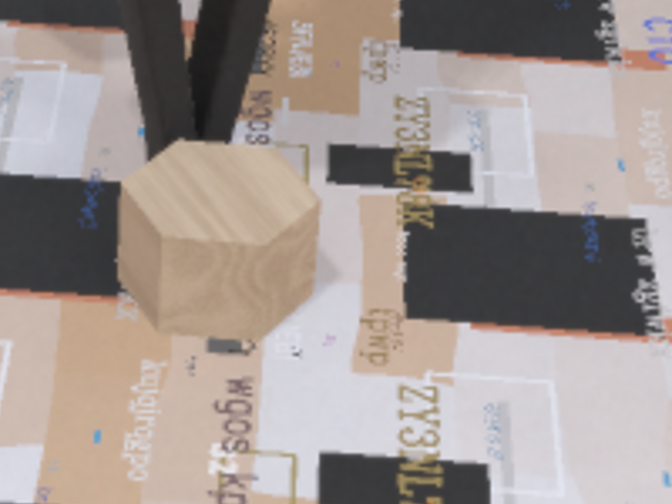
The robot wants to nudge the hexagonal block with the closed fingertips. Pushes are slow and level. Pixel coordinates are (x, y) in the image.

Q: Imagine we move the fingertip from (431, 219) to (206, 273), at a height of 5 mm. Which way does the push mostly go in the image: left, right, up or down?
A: left

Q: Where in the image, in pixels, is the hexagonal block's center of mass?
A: (217, 239)

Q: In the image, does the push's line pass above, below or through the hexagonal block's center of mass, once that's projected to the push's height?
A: Through it

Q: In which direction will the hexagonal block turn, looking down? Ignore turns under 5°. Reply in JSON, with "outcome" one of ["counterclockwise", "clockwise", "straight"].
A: {"outcome": "straight"}
